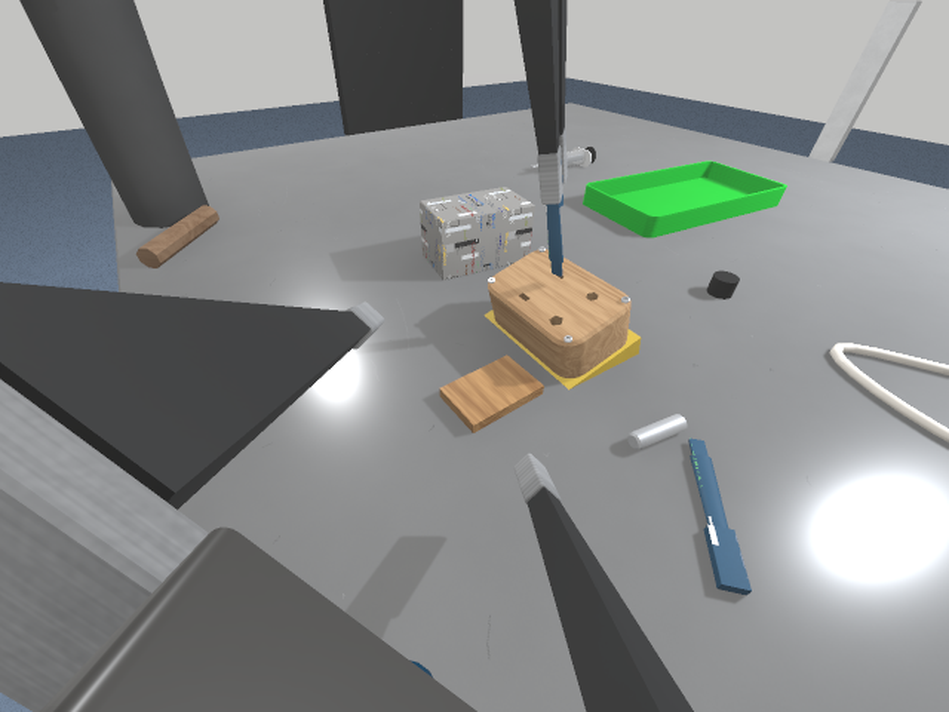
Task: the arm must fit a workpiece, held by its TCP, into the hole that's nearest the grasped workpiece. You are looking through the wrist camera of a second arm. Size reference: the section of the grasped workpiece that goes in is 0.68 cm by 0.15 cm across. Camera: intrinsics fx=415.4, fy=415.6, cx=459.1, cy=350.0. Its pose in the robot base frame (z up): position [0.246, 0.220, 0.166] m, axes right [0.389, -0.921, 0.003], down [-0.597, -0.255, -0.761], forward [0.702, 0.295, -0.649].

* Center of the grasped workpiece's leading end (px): (557, 274)

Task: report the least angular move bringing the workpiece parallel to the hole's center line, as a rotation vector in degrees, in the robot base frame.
[0, 0, 0]
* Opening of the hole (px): (558, 275)

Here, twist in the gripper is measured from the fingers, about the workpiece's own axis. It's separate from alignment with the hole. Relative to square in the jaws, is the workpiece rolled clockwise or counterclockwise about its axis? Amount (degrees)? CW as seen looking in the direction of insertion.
Can't tell exactly from this view: somewhere between 62° clockwise and 15° clockwise. I'd look again from closer, or from another side.
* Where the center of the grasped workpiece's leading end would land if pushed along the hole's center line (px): (557, 279)

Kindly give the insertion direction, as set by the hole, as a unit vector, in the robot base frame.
[0.21, -0.15, -0.96]

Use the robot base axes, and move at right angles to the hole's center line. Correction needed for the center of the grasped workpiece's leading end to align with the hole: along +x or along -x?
+x

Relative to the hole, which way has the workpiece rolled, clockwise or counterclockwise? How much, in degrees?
Unclear from this view: probably between 3° clockwise and 44° counterclockwise. I'd look again from closer, or from another side.
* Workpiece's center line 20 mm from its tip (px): (555, 246)
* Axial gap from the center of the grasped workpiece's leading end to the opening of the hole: 0.38 cm
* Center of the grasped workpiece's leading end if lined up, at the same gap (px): (558, 270)
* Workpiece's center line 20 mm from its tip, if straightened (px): (555, 246)

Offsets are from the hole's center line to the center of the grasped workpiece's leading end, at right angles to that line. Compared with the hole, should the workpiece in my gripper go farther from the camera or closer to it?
It should go farther from the camera.

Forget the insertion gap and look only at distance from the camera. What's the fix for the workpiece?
Move it away from the camera.
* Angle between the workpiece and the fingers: 0°
